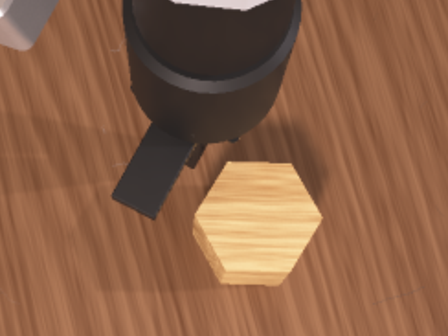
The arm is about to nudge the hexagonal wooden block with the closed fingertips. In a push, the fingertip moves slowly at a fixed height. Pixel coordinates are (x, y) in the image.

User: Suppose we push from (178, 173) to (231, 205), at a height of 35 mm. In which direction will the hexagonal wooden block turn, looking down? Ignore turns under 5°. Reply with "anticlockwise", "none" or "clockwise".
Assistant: none
